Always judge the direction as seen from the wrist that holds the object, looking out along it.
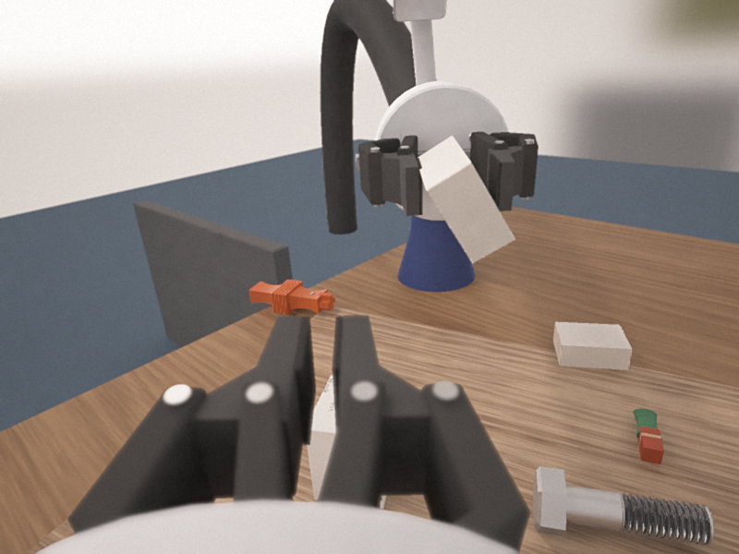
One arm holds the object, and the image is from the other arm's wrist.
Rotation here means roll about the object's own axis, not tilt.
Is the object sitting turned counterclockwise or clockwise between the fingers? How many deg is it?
30° clockwise
